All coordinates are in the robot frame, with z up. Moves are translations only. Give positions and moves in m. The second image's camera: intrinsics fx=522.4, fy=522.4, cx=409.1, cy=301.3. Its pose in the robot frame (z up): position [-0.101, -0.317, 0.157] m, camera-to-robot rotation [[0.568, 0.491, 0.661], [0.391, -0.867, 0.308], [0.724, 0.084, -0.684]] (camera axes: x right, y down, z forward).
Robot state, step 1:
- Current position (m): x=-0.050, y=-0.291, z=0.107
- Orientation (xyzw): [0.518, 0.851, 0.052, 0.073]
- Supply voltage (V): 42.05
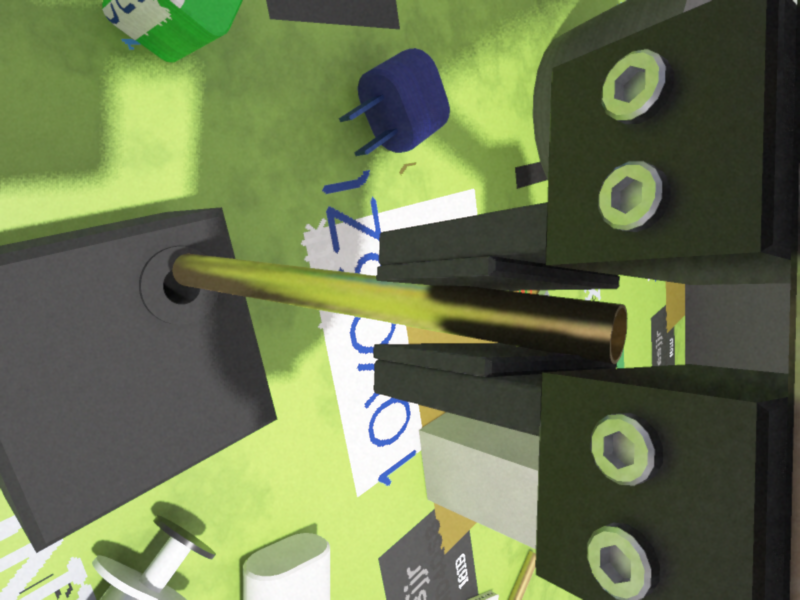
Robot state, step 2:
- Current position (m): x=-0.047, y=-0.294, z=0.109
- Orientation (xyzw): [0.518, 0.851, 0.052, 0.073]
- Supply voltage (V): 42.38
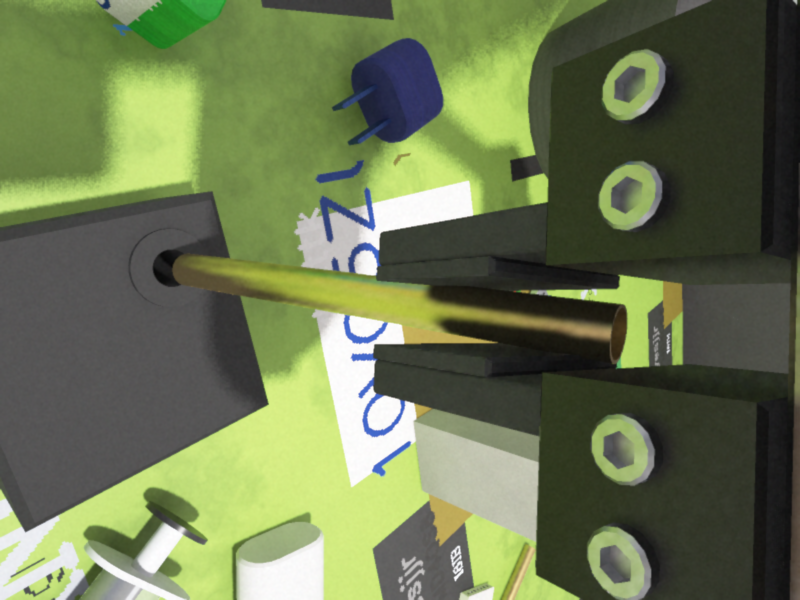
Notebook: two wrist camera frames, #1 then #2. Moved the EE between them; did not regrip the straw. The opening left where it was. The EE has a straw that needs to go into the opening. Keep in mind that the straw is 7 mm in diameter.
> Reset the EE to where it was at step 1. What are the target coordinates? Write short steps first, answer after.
Now at x=-0.047, y=-0.294, z=0.109
Move by x=-0.003, y=0.003, z=-0.002
x: -0.047 - 0.003 = -0.050
y: -0.294 + 0.003 = -0.291
z: 0.109 - 0.002 = 0.107
=> x=-0.050, y=-0.291, z=0.107
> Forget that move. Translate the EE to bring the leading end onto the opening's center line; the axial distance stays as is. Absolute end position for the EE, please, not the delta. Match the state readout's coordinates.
x=-0.047, y=-0.294, z=0.109
